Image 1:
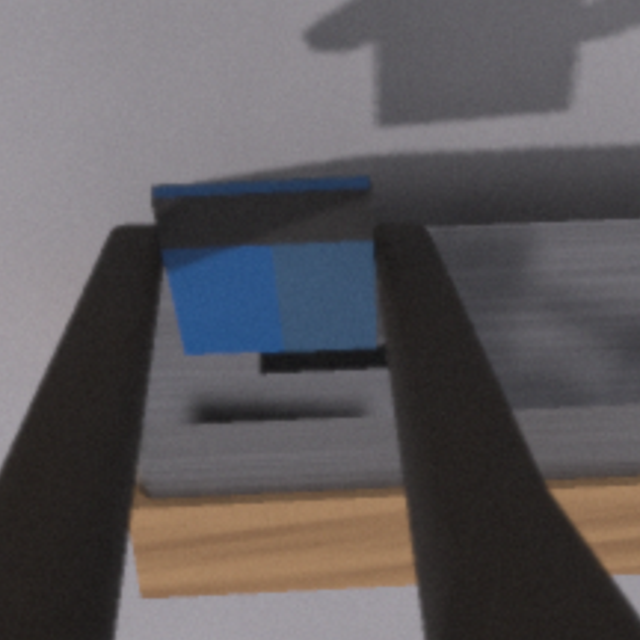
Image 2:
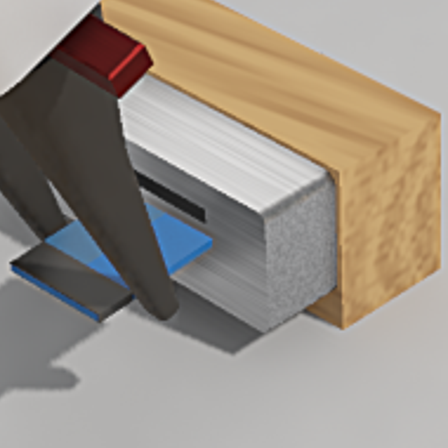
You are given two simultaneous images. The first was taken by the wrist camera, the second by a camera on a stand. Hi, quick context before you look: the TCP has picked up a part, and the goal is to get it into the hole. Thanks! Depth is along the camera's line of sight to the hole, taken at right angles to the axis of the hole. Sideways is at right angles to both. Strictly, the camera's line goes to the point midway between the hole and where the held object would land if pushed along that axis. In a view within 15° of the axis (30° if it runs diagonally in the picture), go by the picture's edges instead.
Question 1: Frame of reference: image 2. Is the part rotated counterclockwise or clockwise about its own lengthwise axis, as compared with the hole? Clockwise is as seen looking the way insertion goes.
clockwise
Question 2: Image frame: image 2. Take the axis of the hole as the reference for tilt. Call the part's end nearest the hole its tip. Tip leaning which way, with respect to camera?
Away from the camera.
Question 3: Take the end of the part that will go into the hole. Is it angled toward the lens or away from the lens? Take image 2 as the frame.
Away from the lens
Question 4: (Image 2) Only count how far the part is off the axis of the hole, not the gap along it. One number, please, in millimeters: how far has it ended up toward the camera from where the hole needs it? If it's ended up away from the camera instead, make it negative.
+9 mm
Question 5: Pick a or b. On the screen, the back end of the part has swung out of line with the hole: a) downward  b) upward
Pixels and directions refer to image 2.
a
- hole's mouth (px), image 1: [356, 357]
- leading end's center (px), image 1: [280, 345]
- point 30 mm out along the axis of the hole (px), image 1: [368, 217]
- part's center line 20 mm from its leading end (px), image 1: [268, 251]
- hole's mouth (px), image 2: [162, 192]
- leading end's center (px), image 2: [168, 218]
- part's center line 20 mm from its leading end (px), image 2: [97, 264]
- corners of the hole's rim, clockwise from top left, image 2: [119, 160], [205, 209], [205, 224], [120, 175]
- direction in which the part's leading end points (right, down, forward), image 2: [0.67, -0.37, 0.65]
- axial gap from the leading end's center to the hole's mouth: 8 mm
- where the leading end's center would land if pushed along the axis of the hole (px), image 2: [196, 202]
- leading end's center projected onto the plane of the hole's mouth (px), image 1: [280, 377]
